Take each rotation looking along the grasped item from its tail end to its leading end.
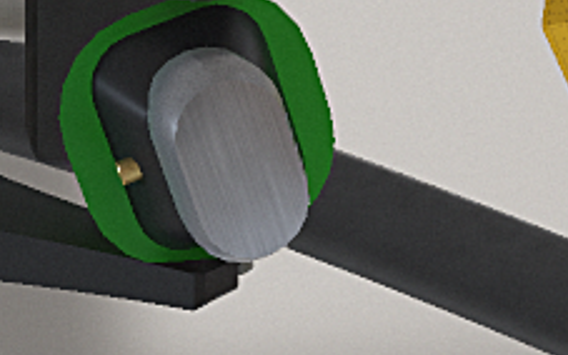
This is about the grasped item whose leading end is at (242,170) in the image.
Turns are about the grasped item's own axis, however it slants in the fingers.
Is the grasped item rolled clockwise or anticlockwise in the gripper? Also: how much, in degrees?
clockwise, 19.2°
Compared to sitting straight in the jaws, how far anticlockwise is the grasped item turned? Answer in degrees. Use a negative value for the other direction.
-19.2
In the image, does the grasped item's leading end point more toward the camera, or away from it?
toward
